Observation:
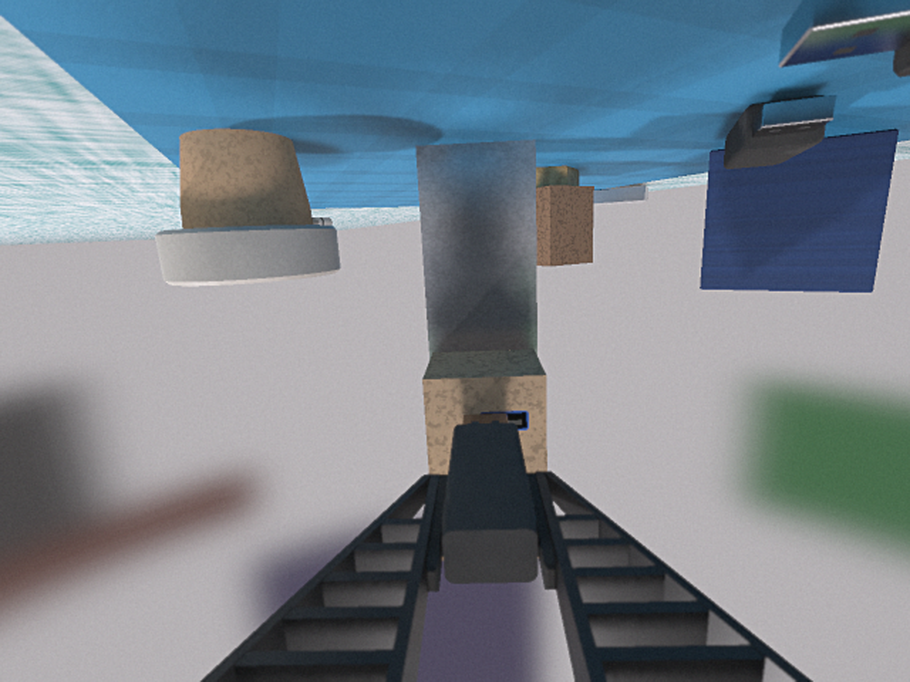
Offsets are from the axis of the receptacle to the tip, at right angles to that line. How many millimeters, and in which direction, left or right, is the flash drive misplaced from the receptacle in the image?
5.2 mm, left
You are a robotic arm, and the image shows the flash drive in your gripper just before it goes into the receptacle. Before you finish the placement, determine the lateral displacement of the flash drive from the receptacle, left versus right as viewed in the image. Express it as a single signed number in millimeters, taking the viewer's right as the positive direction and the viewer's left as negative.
-5.2 mm
